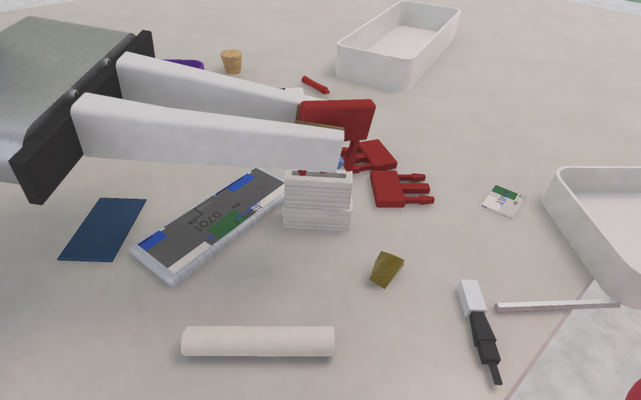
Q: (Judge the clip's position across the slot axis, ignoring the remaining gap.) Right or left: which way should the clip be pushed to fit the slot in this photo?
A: It should be pushed to the left.
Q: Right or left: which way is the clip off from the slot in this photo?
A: It's off to the right.
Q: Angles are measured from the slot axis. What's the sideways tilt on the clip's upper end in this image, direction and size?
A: Right, 8°
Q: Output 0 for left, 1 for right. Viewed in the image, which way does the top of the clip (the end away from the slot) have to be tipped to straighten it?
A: 0
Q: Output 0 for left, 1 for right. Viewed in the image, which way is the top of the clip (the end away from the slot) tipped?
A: 1
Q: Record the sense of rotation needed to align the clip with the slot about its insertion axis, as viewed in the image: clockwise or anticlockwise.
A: clockwise
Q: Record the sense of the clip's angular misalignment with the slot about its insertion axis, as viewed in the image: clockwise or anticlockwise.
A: anticlockwise
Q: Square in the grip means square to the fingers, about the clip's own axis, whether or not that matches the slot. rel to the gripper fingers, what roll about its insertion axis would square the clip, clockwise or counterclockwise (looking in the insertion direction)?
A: clockwise
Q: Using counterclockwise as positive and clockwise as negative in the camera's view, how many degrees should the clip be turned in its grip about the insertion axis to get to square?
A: -21°
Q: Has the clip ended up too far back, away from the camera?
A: No
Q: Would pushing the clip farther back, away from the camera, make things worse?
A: No
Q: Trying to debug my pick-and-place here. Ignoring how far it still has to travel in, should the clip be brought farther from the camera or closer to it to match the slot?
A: Farther
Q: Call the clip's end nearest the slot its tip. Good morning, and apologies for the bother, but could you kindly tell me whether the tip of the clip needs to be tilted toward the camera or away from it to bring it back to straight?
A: Toward
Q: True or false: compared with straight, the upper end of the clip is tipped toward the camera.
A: True
